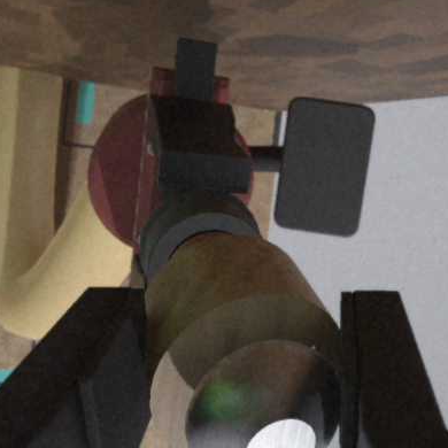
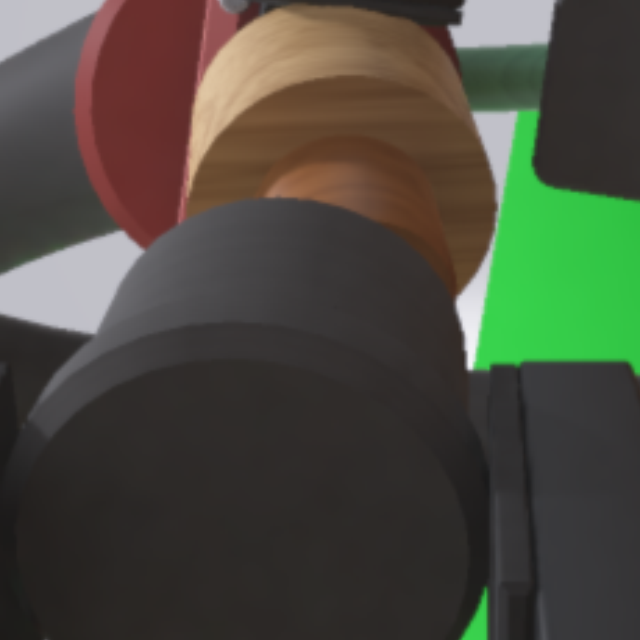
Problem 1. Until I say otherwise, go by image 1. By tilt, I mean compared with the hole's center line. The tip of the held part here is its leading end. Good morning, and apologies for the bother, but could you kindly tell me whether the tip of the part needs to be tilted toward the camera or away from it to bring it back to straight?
Away
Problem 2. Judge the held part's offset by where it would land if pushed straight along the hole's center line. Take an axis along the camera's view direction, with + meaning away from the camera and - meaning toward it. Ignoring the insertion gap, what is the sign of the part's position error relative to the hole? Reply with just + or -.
-
